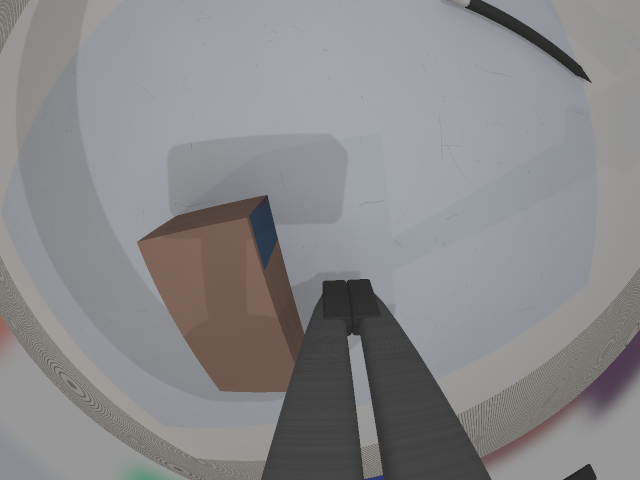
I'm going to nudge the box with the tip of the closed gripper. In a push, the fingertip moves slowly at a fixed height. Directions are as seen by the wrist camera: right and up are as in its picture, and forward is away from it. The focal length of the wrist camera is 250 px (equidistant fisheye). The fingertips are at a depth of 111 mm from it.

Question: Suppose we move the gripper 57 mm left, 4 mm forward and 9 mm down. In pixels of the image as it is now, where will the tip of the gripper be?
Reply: (228, 302)

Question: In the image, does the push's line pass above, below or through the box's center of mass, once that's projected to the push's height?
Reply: Through it

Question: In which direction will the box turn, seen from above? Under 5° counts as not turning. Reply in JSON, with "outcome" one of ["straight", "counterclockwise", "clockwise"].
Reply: {"outcome": "straight"}
